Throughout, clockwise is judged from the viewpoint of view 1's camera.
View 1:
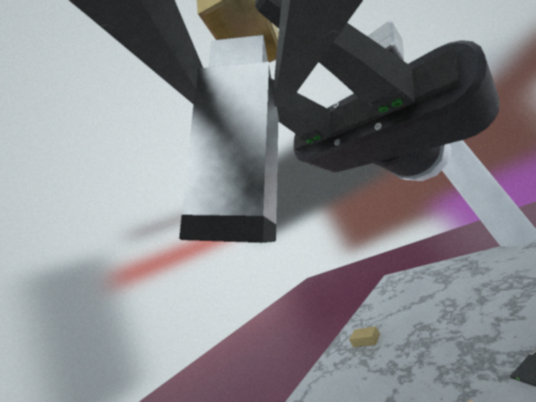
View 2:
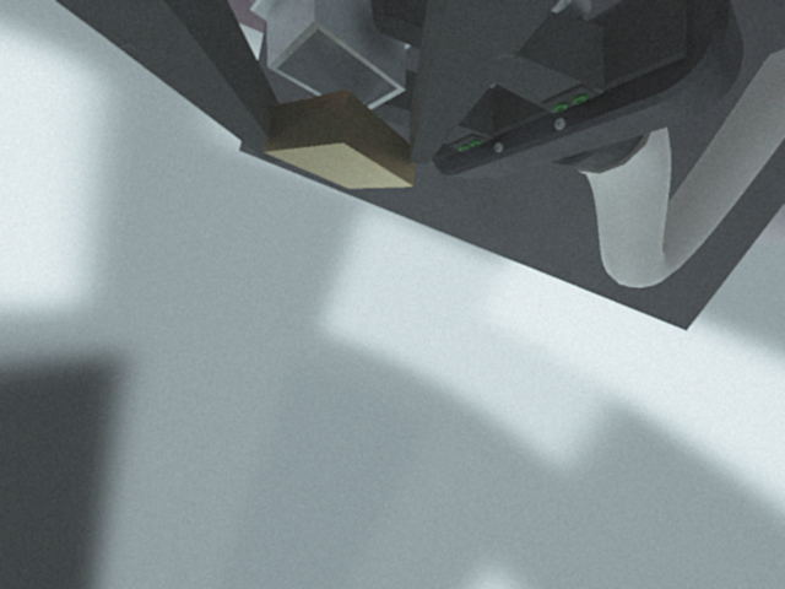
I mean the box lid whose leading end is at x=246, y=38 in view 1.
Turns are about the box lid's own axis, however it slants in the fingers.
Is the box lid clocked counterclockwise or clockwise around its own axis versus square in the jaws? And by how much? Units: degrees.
clockwise, 31.4°
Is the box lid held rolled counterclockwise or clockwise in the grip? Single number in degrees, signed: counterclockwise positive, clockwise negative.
-31.4
